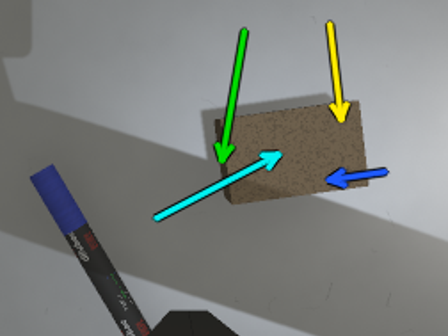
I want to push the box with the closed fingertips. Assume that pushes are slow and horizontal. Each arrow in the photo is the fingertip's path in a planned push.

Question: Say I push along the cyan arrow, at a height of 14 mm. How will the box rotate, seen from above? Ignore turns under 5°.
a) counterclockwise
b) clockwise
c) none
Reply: c
